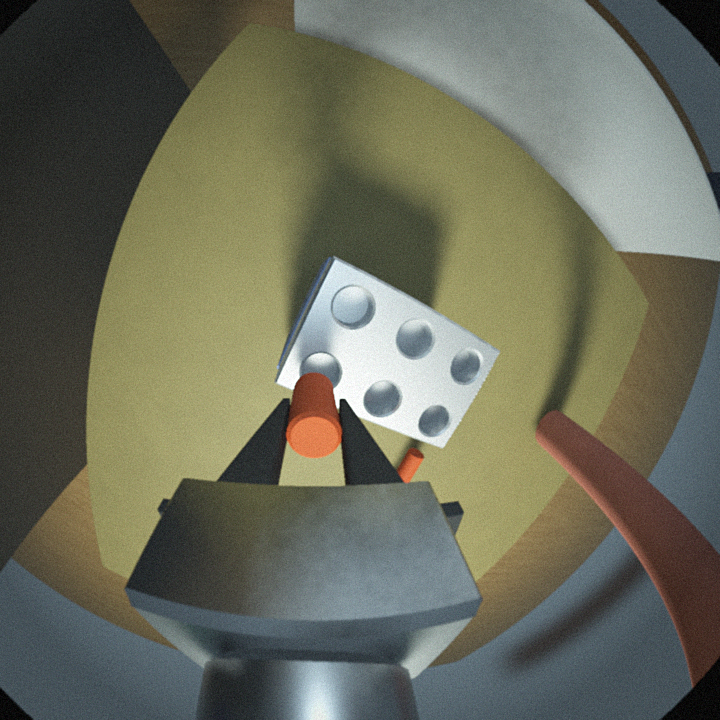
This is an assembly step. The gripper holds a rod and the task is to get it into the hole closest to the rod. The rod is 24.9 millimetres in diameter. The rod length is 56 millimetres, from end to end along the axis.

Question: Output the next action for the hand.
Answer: Shift the rod 5.6 mm to the right and 5.7 mm toward the viewer. Then slide it straight in.

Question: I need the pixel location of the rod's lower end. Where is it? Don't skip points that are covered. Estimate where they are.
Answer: [313, 390]

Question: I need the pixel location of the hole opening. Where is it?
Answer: [320, 373]

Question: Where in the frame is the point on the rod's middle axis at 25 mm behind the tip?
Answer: [313, 408]

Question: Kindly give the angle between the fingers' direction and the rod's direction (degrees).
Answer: 2

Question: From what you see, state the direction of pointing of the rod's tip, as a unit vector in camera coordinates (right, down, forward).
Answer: [-0.11, -0.29, 0.95]

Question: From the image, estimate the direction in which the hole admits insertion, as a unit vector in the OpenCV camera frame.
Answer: [-0.13, -0.29, 0.95]

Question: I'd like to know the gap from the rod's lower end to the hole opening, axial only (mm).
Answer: 14.8

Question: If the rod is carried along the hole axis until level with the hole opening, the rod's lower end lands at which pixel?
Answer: [313, 382]
